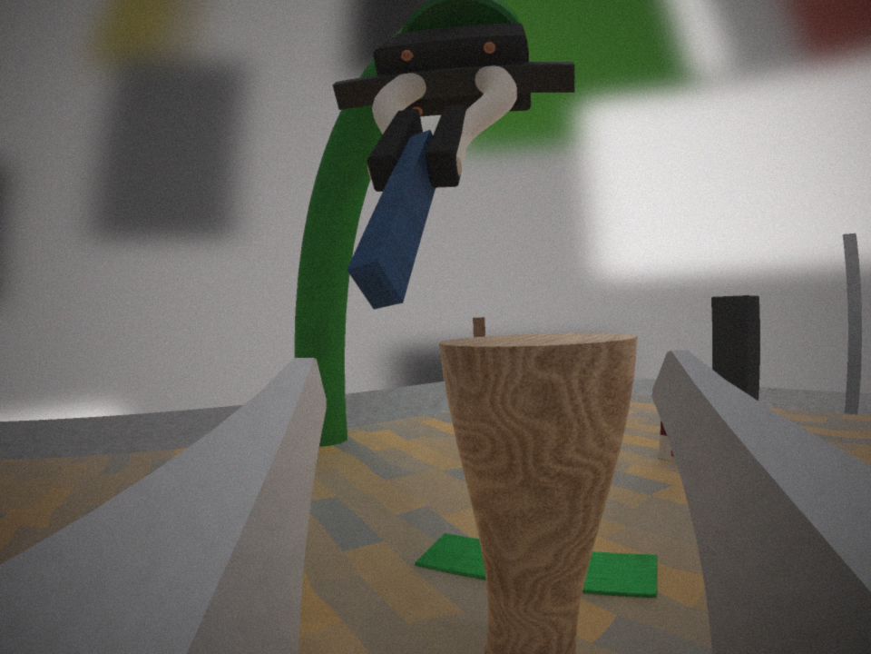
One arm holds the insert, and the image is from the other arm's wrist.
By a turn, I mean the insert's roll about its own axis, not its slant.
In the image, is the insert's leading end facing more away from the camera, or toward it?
toward

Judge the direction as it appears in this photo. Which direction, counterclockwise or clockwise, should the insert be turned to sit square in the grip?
clockwise

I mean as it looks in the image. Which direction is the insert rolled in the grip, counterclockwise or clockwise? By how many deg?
15° counterclockwise

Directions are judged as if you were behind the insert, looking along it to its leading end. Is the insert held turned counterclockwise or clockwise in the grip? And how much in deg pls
15° clockwise
